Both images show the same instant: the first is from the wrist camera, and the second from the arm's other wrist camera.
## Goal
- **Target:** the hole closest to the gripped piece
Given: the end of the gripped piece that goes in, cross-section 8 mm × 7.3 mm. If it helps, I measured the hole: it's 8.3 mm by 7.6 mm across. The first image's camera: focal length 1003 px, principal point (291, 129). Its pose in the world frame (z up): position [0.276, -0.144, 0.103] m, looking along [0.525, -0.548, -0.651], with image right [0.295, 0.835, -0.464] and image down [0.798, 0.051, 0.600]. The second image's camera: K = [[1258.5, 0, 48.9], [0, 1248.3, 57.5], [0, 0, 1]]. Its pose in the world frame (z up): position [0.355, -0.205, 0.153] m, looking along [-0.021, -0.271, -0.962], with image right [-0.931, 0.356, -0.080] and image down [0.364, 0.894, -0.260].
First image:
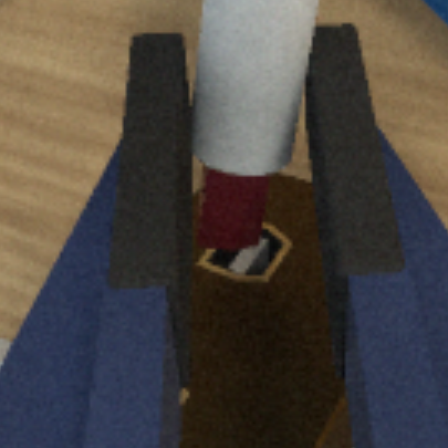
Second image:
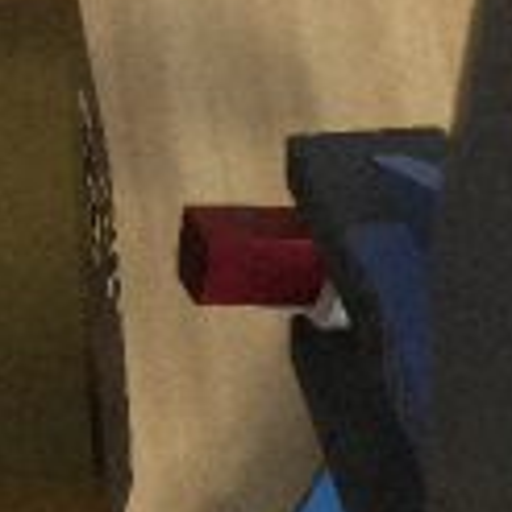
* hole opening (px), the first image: (248, 249)
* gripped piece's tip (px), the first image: (227, 231)
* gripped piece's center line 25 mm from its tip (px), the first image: (254, 42)
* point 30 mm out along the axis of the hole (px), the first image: (231, 64)
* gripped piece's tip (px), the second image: (189, 256)
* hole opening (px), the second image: (115, 268)
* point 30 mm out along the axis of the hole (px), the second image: (433, 246)
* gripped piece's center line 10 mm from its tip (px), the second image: (291, 258)
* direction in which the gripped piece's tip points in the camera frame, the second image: [-0.98, -0.05, -0.20]
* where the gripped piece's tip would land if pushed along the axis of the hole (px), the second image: (114, 261)
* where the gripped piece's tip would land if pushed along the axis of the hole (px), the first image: (231, 269)
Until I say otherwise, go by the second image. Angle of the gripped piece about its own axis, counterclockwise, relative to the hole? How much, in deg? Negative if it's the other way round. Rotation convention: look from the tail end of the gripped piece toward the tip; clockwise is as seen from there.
32
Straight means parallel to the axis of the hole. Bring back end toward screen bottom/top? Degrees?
Toward screen top, 4°
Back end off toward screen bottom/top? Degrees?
Toward screen bottom, 4°
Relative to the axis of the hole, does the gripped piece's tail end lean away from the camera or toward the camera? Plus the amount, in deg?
away, 16 degrees
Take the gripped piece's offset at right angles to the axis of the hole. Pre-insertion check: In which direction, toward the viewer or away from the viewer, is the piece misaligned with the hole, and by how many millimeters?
Toward the viewer, 3.7 mm
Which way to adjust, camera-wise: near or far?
Far.
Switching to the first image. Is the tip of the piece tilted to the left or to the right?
The tip is tilted to the left.
